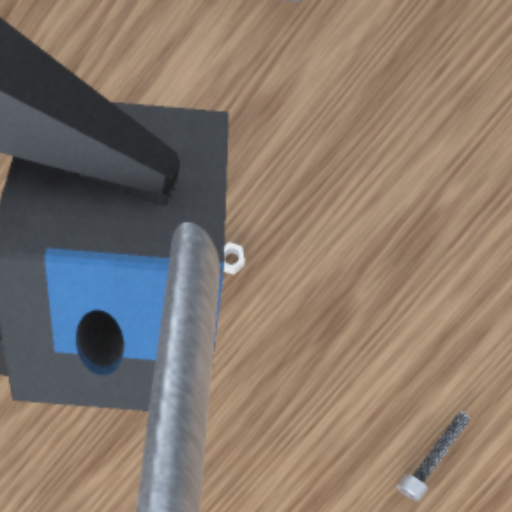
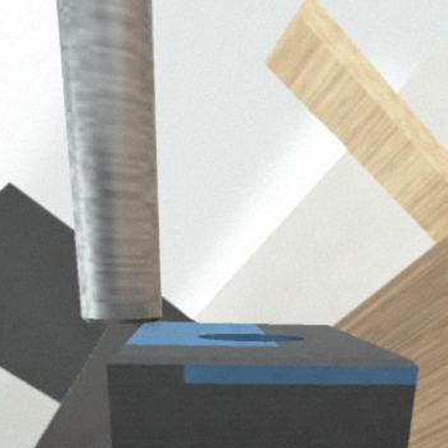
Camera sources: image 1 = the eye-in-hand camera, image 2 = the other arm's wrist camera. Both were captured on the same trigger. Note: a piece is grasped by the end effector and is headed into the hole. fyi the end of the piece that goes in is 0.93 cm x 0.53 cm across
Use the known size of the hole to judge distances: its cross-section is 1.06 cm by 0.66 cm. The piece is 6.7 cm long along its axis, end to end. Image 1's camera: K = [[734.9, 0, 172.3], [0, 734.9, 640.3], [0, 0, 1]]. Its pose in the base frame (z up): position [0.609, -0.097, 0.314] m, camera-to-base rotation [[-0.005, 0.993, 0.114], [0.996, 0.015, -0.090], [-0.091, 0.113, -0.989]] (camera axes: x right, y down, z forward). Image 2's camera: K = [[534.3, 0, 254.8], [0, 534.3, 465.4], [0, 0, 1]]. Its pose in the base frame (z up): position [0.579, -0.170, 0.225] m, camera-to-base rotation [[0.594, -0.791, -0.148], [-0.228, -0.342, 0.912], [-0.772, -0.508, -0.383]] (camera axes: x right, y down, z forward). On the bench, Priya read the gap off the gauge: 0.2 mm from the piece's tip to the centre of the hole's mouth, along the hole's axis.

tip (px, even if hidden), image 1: (196, 256)
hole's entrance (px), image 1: (100, 344)
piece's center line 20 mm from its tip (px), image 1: (183, 372)
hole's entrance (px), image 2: (251, 337)
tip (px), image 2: (123, 321)
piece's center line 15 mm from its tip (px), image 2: (115, 177)
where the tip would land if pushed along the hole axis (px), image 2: (123, 323)
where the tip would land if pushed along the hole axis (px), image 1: (196, 255)
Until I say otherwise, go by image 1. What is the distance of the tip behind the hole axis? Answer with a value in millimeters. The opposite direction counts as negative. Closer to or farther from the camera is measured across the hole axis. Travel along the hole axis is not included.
-14.8
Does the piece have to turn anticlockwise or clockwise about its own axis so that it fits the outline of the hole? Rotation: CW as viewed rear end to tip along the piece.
clockwise
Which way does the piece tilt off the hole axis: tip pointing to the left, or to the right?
right
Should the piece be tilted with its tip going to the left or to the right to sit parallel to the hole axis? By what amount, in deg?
left, 2°
